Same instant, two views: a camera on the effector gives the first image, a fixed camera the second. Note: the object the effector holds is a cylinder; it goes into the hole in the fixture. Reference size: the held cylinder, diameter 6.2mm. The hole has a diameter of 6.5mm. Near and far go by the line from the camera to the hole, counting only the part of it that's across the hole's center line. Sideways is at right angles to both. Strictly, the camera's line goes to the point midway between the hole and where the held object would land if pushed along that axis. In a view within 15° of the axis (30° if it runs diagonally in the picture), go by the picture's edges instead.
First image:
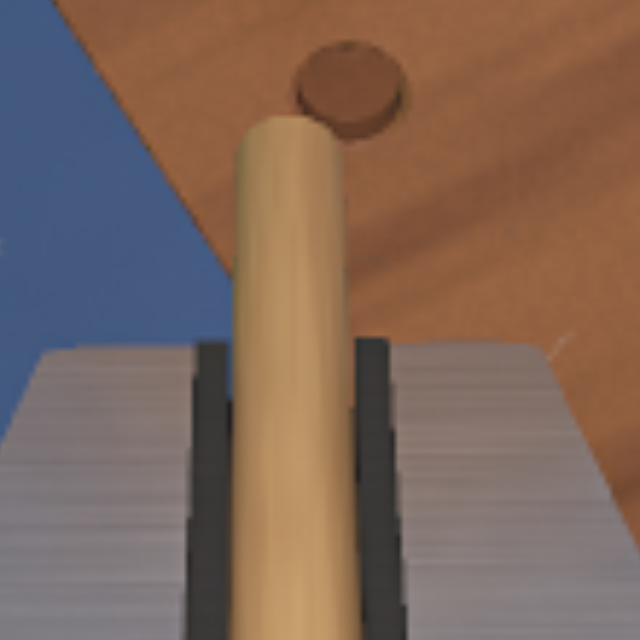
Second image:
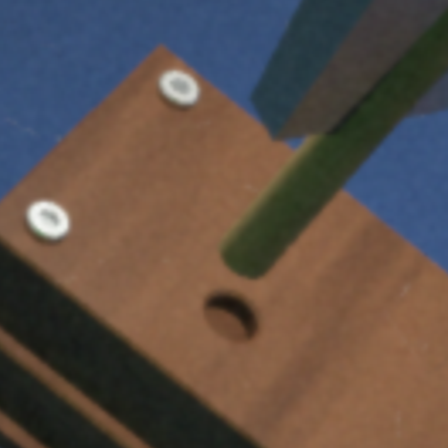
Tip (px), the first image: [289, 162]
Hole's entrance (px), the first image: [349, 97]
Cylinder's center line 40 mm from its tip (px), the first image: [294, 581]
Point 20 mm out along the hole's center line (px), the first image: [354, 251]
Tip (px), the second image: [245, 254]
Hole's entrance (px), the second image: [233, 315]
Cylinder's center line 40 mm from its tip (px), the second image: [426, 45]
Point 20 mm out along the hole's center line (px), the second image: [311, 213]
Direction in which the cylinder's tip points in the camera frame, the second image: [-0.51, 0.52, 0.69]
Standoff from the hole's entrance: 11.4 mm
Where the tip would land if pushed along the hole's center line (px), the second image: [201, 312]
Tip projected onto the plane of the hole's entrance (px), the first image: [290, 78]
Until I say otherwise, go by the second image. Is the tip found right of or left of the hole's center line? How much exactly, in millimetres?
Left, 3.0 mm
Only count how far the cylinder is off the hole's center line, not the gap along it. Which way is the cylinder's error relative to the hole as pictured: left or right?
Left
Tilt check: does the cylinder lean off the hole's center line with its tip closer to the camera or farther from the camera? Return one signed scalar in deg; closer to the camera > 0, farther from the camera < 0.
-1
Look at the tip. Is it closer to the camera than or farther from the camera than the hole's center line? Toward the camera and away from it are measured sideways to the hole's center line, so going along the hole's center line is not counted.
Closer
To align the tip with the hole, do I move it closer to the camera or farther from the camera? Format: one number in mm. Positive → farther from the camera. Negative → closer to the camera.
2.4
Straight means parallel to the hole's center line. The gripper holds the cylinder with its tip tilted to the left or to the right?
The tip is tilted to the left.
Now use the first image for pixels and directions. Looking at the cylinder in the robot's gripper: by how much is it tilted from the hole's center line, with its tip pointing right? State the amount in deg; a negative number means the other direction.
0
